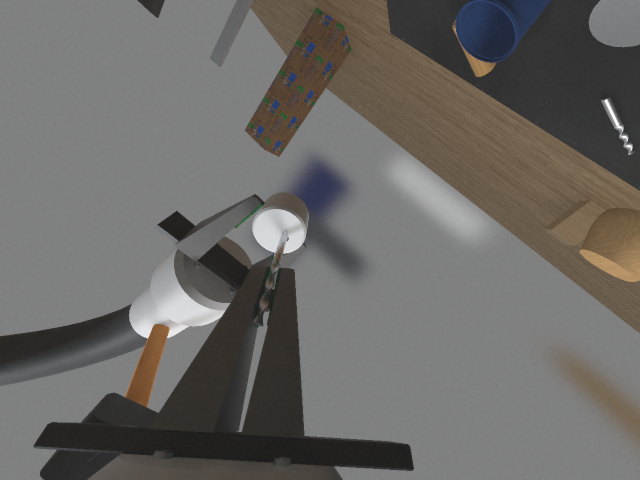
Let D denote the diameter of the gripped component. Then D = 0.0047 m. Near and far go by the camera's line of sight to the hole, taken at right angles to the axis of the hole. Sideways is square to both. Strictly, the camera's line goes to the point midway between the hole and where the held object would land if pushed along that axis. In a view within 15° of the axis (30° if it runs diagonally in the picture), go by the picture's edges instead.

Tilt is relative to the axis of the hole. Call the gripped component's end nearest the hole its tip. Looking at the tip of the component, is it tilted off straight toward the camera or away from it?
Toward
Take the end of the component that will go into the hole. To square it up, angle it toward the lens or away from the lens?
Away from the lens
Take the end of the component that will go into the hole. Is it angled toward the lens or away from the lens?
Toward the lens
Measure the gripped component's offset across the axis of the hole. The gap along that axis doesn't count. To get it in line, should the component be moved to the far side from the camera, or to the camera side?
To the far side from the camera, 4 mm.
